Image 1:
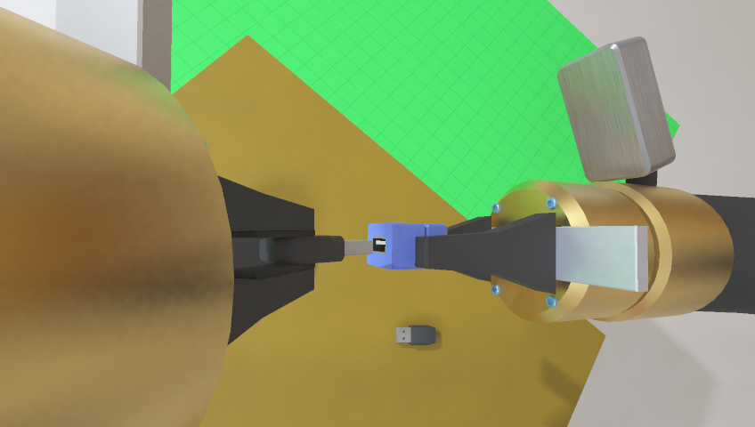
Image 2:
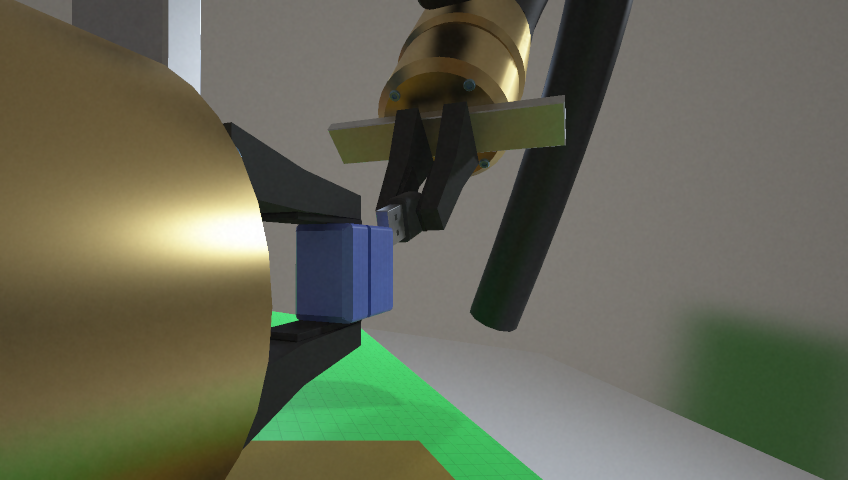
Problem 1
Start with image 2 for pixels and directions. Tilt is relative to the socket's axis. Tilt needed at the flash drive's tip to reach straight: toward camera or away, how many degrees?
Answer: Away, 2°
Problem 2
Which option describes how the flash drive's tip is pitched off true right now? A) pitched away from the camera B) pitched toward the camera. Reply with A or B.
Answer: B
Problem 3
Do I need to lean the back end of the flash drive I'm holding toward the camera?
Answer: Yes.
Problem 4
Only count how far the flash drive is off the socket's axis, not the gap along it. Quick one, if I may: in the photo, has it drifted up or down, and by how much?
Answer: Up, 12.2 mm
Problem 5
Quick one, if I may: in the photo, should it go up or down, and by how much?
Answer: Down, 12.2 mm
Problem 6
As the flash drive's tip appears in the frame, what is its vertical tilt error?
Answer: Tip tilted down
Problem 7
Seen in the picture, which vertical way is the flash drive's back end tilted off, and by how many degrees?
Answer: Up, 16°
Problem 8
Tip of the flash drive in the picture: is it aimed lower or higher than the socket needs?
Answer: lower
